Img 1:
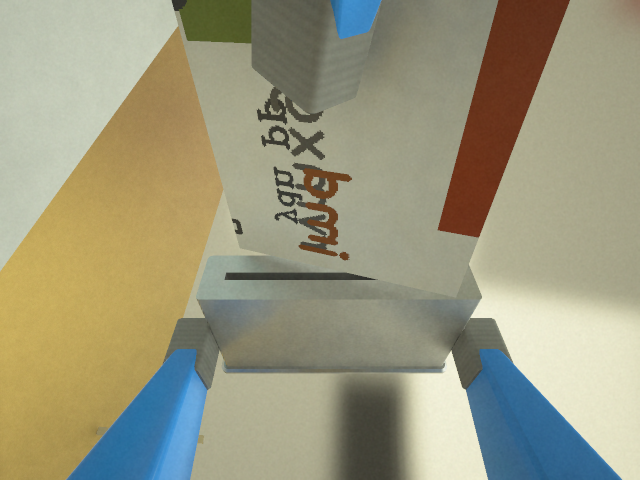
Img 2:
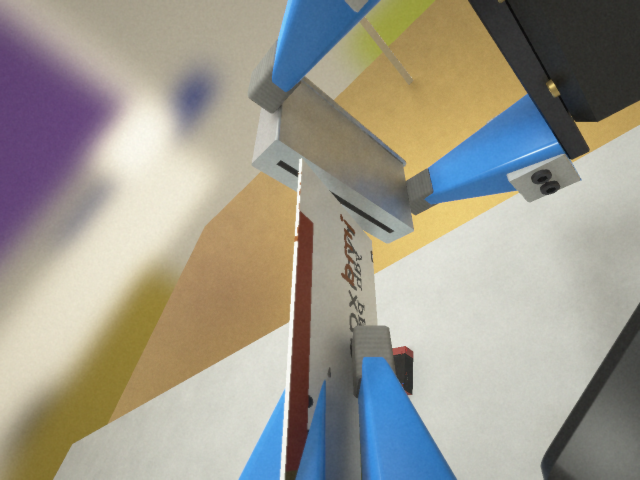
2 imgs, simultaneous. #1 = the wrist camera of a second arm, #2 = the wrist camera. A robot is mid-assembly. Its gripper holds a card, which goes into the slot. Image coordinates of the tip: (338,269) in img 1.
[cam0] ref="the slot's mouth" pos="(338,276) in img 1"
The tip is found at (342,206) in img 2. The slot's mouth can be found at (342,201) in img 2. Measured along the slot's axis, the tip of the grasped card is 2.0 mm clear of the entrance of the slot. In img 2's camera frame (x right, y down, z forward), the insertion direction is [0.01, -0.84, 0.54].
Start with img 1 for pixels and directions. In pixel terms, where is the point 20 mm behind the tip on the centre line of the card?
(338,202)
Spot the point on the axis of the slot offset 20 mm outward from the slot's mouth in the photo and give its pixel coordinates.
(341,214)
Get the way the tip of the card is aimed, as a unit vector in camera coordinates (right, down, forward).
[0.04, 0.74, 0.67]
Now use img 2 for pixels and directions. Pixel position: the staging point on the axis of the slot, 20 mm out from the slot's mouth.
(344,251)
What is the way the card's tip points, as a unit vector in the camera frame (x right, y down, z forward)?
[0.02, -0.87, 0.49]
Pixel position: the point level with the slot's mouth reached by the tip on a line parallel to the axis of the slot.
(341,202)
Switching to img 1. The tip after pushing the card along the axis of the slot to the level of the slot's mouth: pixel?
(338,275)
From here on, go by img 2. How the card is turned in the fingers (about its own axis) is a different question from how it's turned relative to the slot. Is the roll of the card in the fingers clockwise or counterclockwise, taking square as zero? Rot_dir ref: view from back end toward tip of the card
Counterclockwise
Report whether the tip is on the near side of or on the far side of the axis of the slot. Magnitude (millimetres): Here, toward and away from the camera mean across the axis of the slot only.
Far side, 0.2 mm
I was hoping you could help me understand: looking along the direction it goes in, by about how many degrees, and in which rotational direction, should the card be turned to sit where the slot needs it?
19° counterclockwise
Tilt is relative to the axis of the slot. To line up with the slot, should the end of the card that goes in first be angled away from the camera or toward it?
away
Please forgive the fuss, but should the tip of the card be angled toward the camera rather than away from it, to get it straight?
No
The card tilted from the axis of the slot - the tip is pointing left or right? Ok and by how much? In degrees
0°
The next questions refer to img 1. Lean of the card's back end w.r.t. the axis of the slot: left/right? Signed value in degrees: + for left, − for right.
2
